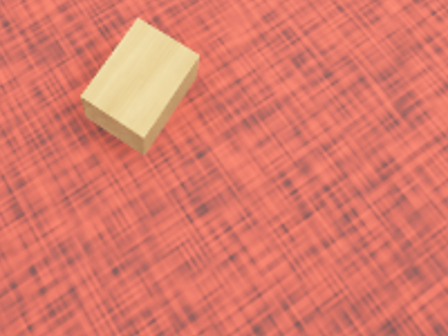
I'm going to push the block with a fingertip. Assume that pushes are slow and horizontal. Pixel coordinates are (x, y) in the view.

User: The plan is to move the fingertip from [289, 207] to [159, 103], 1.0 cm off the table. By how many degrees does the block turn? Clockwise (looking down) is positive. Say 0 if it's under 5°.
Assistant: 0

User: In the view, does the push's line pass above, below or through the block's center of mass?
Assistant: Through it

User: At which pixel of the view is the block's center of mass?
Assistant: [141, 86]

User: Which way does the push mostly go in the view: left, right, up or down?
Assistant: left
